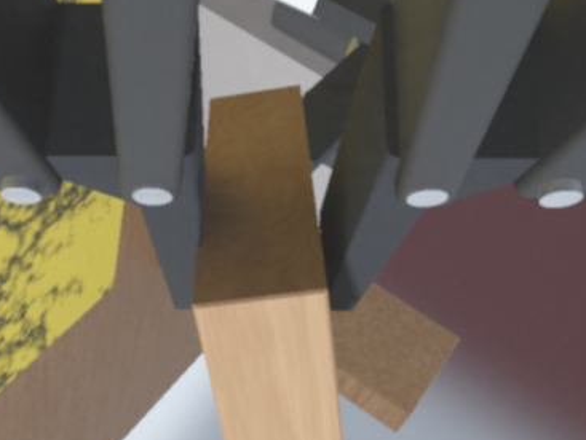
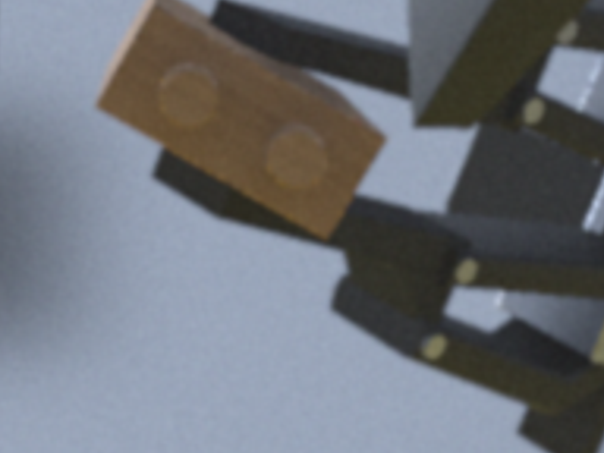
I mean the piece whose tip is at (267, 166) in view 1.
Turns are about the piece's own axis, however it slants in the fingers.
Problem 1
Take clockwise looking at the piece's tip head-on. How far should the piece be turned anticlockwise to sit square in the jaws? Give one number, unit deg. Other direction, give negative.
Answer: 10

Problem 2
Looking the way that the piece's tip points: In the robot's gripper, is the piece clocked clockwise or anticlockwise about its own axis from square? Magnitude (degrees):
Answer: Anticlockwise, 10 degrees

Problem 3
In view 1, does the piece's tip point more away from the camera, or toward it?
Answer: Away

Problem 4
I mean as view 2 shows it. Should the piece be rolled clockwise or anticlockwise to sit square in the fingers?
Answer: Anticlockwise
